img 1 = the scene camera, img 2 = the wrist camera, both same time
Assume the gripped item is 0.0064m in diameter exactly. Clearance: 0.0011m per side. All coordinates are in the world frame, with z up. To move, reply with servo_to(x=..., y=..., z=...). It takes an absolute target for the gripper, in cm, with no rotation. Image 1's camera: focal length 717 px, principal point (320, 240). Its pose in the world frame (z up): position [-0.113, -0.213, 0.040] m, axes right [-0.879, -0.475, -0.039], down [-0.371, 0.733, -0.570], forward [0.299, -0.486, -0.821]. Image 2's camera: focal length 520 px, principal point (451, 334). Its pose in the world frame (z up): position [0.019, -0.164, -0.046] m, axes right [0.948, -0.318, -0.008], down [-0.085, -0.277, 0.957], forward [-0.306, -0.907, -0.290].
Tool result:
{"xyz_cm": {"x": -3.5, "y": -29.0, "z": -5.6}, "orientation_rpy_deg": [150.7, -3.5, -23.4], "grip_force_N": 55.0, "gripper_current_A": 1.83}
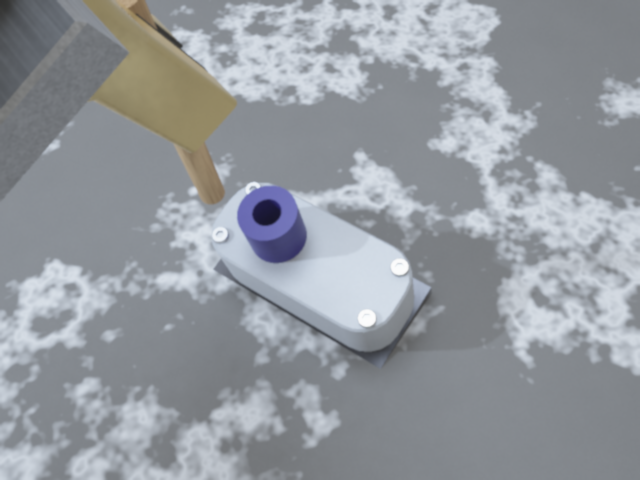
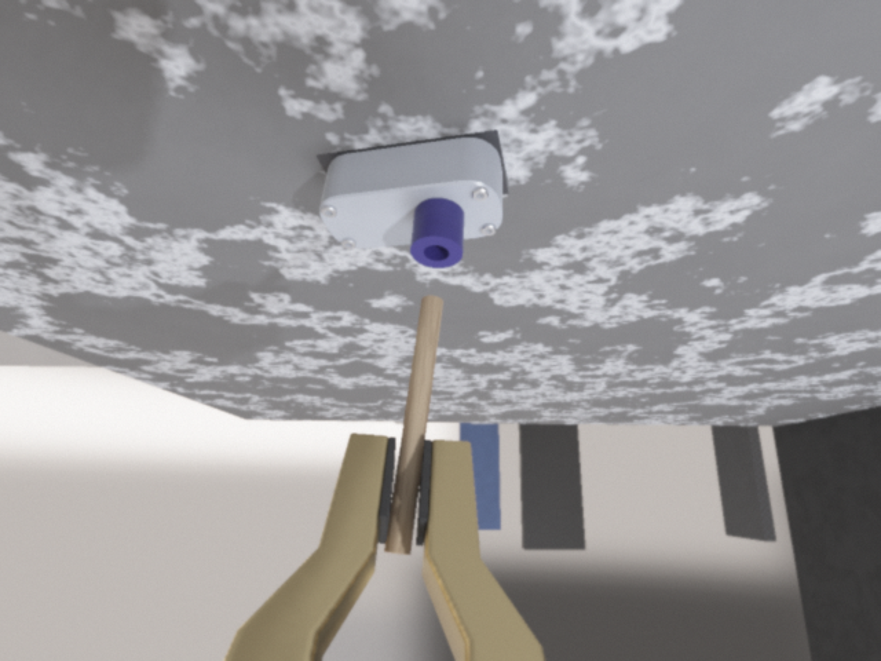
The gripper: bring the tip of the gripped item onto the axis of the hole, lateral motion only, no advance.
servo_to(x=-3.9, y=-30.0, z=-5.4)
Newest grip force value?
55.0 N
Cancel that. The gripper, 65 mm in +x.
servo_to(x=3.0, y=-29.0, z=-5.6)
